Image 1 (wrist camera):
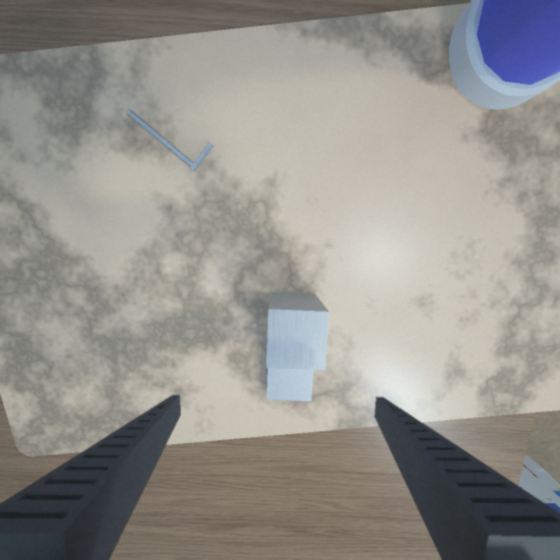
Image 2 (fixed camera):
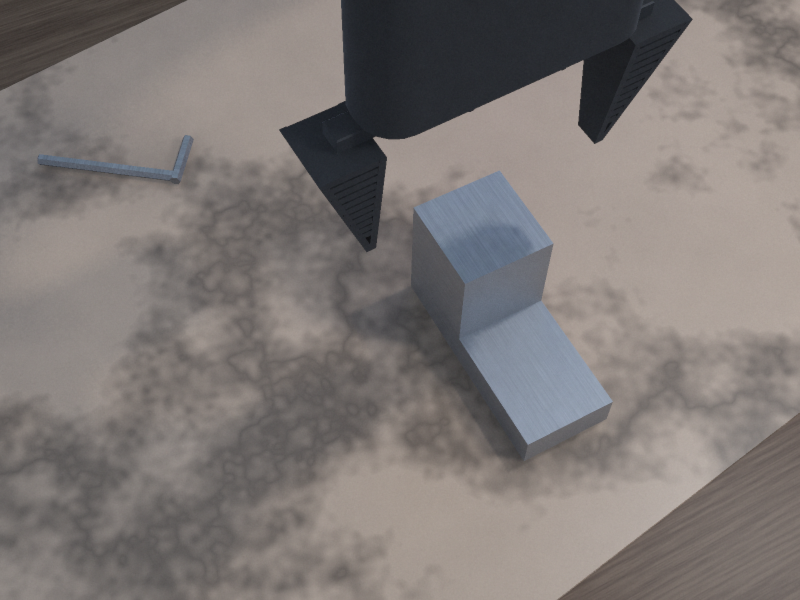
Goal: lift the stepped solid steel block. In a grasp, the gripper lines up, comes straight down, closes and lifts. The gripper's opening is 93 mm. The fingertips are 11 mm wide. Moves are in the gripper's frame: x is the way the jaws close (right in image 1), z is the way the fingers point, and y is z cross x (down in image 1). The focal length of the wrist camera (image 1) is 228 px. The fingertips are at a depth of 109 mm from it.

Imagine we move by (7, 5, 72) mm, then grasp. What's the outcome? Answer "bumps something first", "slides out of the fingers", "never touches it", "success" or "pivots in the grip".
success
